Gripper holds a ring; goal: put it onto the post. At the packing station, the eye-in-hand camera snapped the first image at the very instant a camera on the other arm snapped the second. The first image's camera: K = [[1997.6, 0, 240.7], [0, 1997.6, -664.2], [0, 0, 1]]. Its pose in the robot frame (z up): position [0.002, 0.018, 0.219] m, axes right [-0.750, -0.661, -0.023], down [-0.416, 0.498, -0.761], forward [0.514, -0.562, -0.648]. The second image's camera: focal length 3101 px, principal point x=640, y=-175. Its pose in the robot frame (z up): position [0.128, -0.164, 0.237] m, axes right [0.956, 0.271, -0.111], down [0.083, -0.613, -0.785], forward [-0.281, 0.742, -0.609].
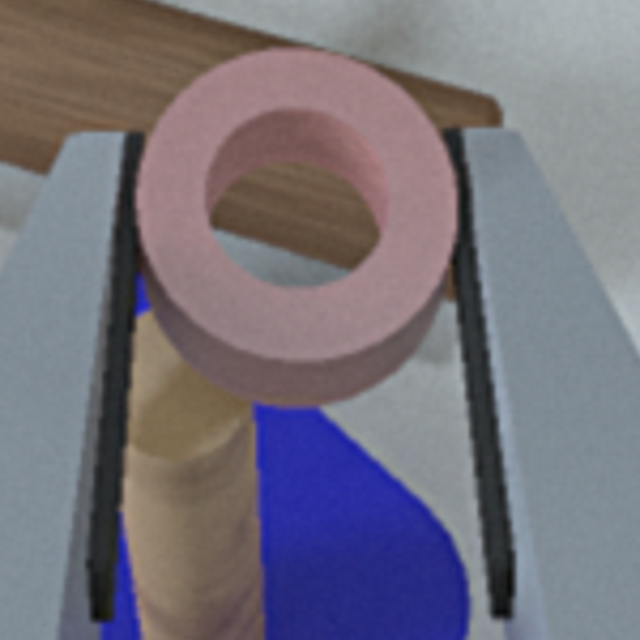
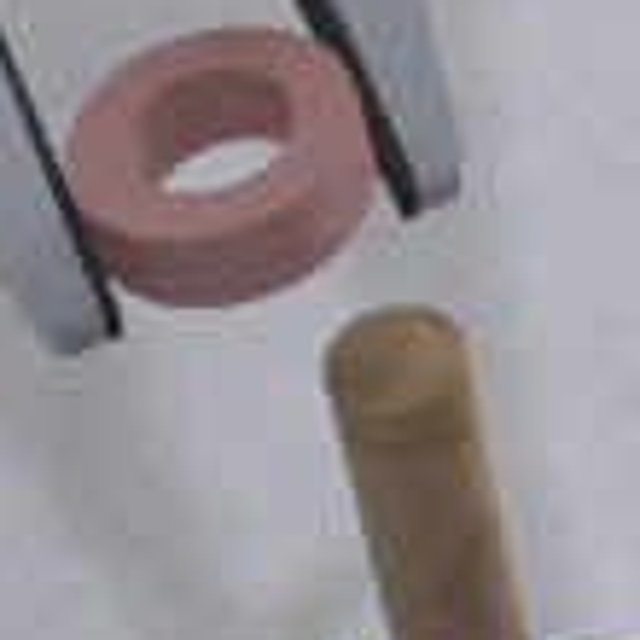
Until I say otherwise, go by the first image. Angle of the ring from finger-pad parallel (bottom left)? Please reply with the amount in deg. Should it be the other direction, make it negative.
3
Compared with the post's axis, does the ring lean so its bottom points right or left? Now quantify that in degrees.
Left, 2°
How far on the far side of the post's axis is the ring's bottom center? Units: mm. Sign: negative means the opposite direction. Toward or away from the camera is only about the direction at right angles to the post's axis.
-0.7
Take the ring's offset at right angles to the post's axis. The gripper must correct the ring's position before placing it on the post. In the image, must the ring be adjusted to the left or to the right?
To the left
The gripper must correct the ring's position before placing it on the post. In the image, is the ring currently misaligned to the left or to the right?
To the right
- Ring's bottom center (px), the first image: x=293, y=247
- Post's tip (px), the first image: x=177, y=379
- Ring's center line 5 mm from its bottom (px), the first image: x=295, y=210
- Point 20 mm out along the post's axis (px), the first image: x=165, y=252
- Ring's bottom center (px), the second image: x=233, y=200
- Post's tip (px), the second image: x=394, y=358
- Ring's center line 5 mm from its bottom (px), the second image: x=216, y=150
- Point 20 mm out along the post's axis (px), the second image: x=349, y=165
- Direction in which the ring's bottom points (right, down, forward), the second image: [0.15, 0.77, 0.62]
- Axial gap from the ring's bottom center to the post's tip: 20.9 mm
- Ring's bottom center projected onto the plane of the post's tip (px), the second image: x=287, y=402
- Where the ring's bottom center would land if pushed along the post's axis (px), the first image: x=294, y=380
